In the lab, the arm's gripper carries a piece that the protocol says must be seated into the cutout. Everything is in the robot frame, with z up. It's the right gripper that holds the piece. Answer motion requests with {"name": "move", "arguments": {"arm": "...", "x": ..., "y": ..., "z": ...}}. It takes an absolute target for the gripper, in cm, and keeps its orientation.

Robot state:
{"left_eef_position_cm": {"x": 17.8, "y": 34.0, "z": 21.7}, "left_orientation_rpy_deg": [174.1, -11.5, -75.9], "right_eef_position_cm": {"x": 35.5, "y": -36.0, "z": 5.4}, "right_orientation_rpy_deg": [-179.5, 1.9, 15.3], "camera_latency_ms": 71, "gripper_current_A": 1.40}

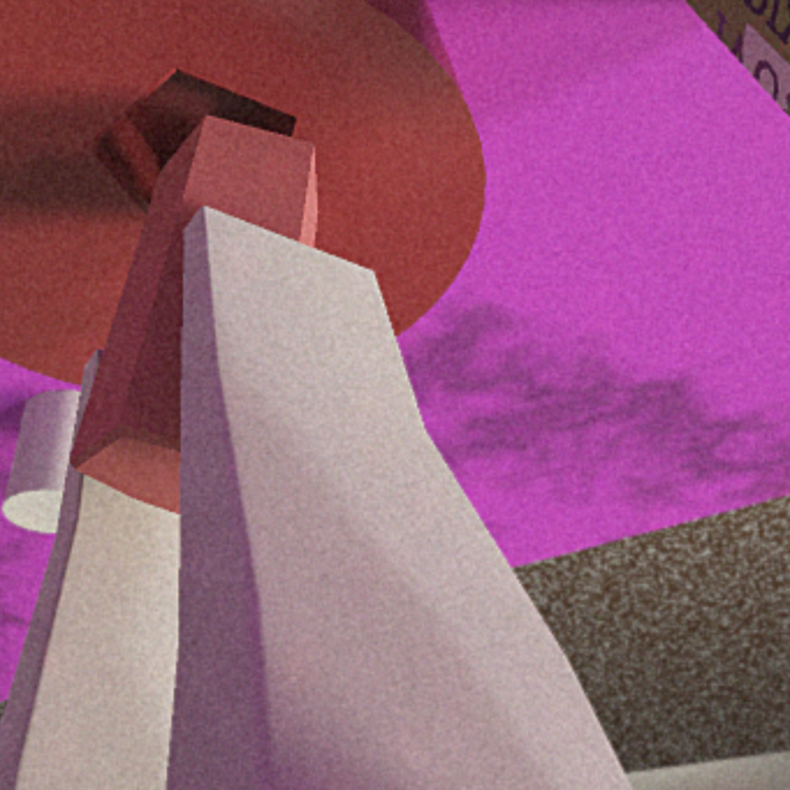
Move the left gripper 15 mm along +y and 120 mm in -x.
{"name": "move", "arguments": {"arm": "left", "x": 5.8, "y": 35.5, "z": 21.7}}
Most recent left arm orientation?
[174.1, -11.5, -75.9]
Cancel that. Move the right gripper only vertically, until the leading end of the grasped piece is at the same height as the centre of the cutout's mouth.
{"name": "move", "arguments": {"arm": "right", "x": 35.5, "y": -36.0, "z": 5.1}}
